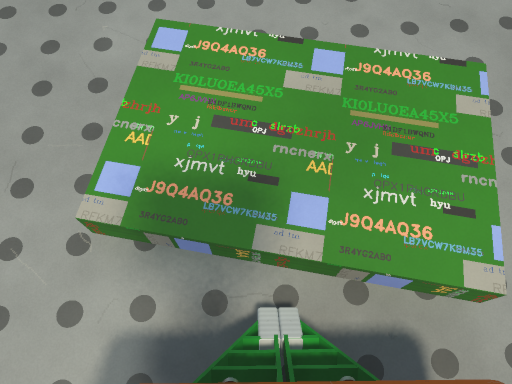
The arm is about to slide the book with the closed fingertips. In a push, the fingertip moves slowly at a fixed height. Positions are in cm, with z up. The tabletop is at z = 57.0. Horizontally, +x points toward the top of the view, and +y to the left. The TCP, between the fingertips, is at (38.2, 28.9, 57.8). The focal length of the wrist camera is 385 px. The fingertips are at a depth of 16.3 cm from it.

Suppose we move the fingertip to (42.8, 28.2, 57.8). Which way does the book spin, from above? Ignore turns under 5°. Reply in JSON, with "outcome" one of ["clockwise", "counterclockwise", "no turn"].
{"outcome": "no turn"}
